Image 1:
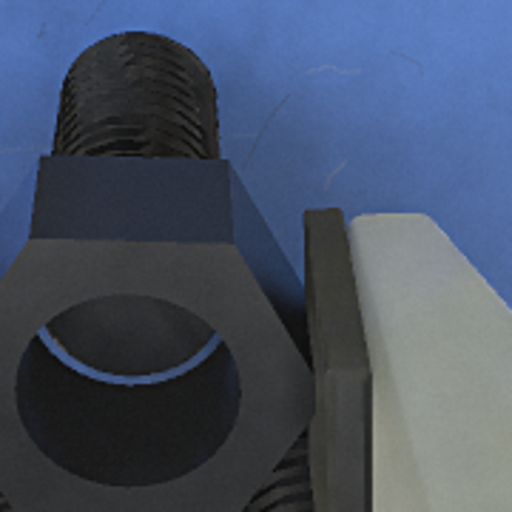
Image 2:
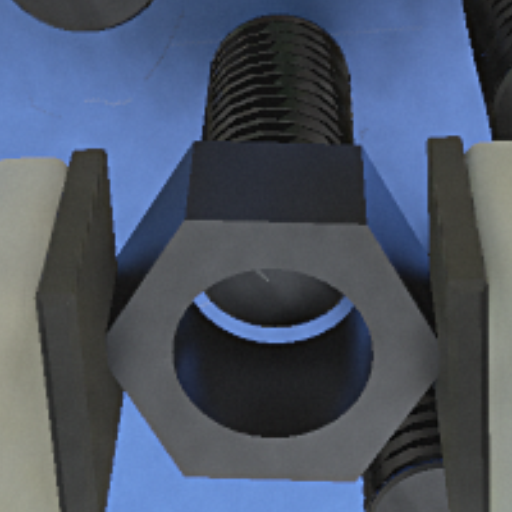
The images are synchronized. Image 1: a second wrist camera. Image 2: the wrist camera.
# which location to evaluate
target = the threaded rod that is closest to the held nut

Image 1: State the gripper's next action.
It's lined up and straight, so guide it straight on.
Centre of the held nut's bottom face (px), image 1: x=130, y=296
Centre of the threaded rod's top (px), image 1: x=130, y=298
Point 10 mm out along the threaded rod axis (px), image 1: x=127, y=393
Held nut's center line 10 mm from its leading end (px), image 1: x=127, y=390
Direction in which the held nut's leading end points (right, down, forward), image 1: [0.03, -0.35, 0.94]
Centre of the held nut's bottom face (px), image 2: x=275, y=264
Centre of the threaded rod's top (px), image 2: x=275, y=259
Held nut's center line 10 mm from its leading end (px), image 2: x=272, y=353
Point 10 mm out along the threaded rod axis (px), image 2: x=273, y=347
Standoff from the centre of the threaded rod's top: 0.2 mm
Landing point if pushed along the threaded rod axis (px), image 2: x=275, y=263
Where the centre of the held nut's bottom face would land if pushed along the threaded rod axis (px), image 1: x=130, y=294
